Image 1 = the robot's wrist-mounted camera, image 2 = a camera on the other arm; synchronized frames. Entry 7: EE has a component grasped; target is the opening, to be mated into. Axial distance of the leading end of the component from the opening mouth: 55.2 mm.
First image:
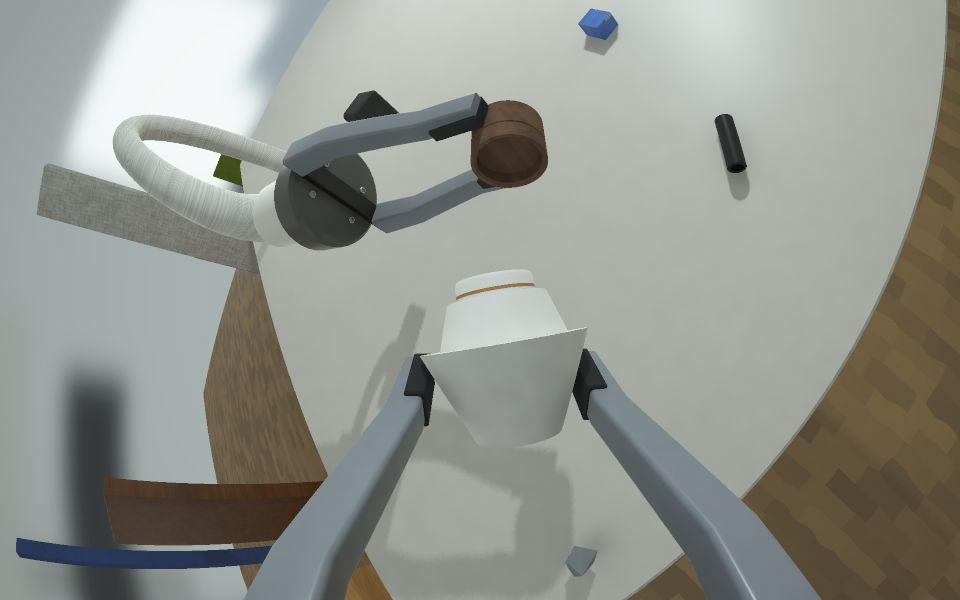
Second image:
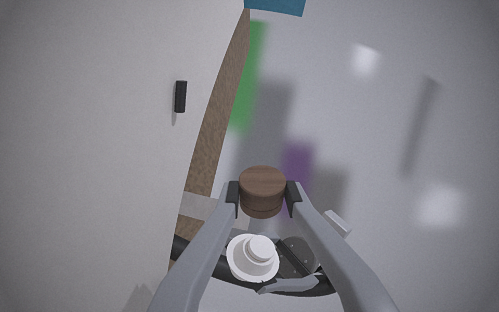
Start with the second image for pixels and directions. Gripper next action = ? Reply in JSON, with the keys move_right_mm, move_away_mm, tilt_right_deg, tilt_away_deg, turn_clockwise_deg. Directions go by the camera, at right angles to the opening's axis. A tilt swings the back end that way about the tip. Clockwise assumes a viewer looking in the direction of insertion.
{"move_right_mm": -4.2, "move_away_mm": 6.3, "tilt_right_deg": 21, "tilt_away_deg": 4, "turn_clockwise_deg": 0}
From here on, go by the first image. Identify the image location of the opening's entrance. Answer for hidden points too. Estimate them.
(509, 162)
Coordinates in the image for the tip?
(493, 278)
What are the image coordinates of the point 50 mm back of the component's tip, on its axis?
(517, 420)
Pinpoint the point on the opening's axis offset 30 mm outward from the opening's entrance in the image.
(512, 219)
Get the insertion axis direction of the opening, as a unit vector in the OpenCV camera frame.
[0.01, -0.91, 0.42]
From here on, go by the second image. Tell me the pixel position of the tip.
(262, 246)
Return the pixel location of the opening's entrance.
(261, 202)
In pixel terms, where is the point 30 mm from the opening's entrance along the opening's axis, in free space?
(259, 225)
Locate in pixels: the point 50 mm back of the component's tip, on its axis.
(244, 267)
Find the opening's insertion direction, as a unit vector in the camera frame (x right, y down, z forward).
[0.00, -0.83, -0.56]
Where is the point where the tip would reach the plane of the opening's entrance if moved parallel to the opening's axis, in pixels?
(266, 208)
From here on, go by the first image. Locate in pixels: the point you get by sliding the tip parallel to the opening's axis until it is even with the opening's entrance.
(491, 163)
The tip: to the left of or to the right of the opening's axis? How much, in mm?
left, 7.6 mm
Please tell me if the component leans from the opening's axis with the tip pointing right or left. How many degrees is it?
left, 9°
